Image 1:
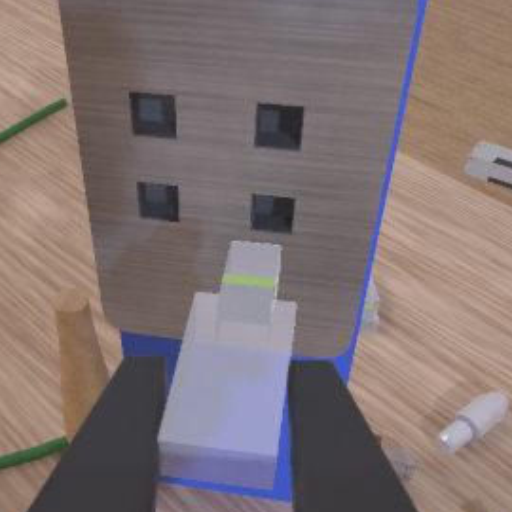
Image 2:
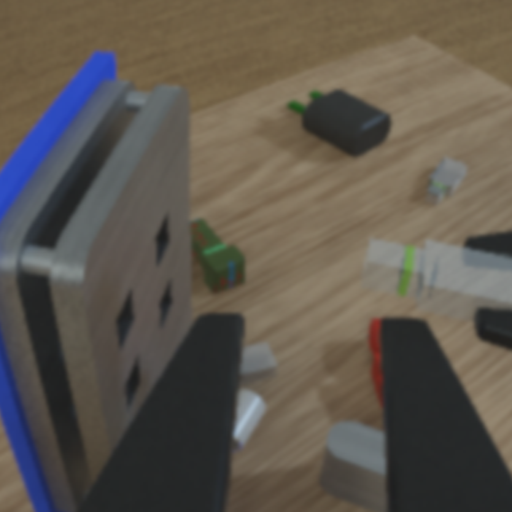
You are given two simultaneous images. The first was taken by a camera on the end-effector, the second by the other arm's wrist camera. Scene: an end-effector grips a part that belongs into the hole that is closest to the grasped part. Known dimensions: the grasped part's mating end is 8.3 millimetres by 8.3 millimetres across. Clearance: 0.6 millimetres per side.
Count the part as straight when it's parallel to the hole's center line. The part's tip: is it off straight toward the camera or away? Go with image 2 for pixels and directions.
Toward, by 2.3°.

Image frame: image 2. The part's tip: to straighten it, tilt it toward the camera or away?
Away, by 2.3°.

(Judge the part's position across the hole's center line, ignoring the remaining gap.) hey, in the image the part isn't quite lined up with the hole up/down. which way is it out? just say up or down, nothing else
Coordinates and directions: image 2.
up

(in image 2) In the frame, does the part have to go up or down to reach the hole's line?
It has to go down in the frame.
